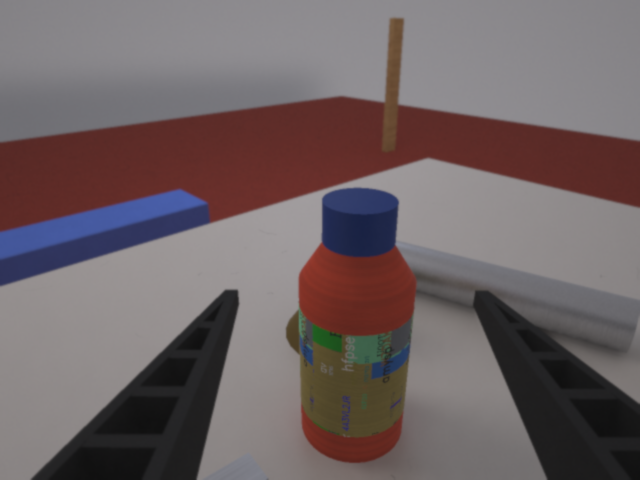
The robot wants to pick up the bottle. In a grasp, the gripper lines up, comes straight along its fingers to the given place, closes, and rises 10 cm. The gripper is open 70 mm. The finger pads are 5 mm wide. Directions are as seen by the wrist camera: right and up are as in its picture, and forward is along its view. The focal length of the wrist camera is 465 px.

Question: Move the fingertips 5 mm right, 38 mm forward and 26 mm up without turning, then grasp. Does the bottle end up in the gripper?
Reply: Yes.
